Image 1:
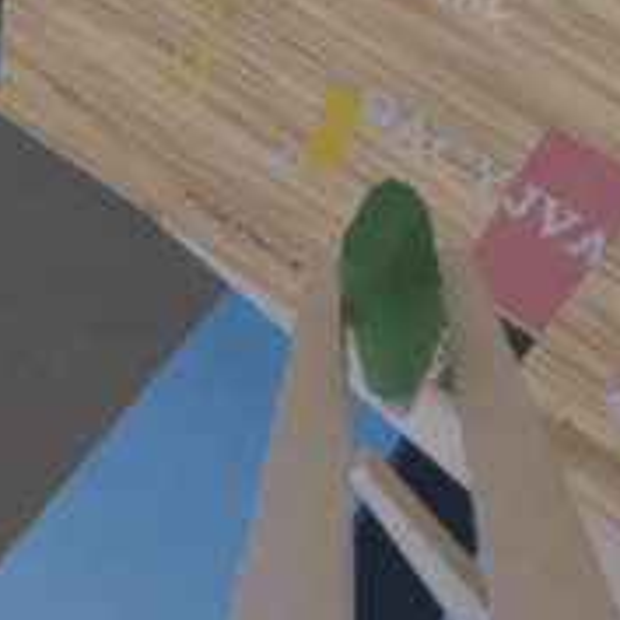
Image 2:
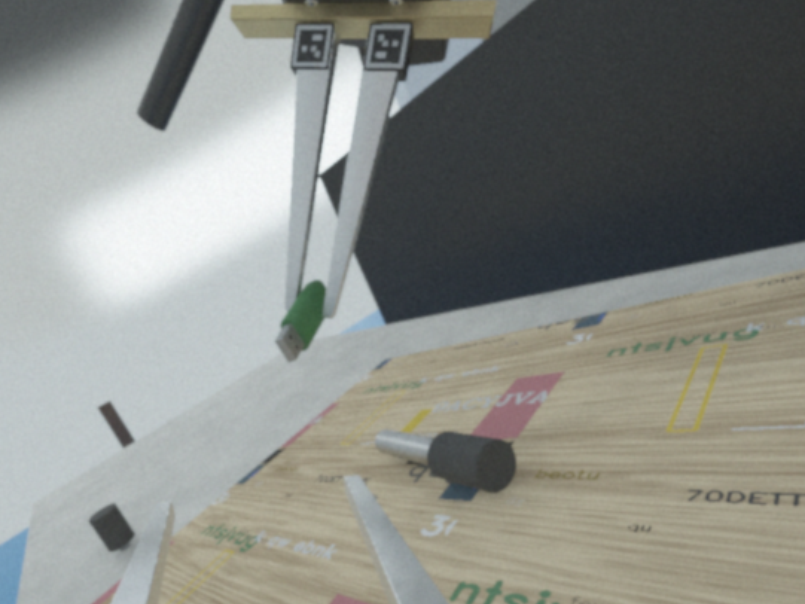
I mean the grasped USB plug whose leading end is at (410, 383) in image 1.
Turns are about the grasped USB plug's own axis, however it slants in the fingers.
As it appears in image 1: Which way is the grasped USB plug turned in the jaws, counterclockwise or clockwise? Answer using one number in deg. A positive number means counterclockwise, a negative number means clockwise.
-31.6
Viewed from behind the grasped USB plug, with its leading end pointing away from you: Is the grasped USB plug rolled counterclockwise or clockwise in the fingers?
clockwise
